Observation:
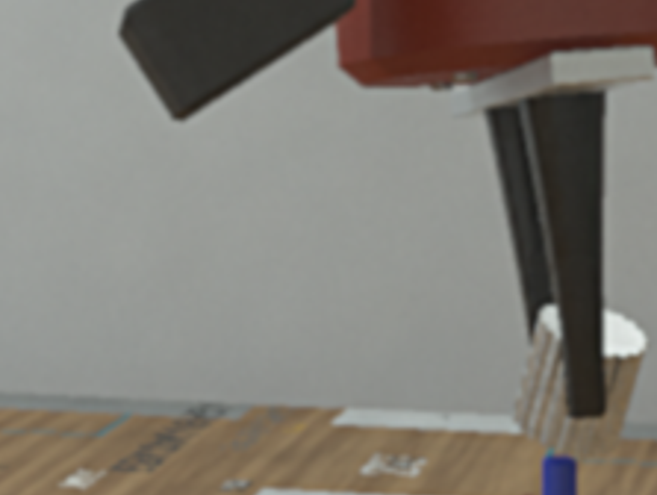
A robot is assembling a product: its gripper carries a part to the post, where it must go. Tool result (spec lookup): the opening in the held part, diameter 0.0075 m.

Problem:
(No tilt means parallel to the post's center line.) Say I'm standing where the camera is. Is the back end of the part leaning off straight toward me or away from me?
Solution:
Toward
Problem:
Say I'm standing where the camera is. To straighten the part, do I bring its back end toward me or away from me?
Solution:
Away
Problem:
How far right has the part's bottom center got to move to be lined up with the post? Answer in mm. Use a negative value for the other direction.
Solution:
-1
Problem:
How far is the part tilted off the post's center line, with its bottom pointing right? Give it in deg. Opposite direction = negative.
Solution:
-14.2
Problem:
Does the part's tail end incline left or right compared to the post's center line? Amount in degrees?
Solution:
14.2 deg right
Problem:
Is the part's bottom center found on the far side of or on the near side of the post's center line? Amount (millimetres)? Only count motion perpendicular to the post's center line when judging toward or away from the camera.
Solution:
Unclear from this view: probably between 9 mm to the near side and 4 mm to the far side. I'd look again from closer, or from another side.
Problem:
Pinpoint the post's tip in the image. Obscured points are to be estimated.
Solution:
(559, 457)
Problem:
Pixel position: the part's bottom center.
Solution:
(565, 429)
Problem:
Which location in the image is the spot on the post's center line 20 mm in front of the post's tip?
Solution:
(558, 360)
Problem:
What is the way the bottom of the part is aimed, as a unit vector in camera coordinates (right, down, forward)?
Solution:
[-0.18, 0.93, 0.31]
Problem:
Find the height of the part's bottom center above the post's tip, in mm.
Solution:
6
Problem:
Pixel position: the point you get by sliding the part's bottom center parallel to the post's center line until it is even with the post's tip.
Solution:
(565, 457)
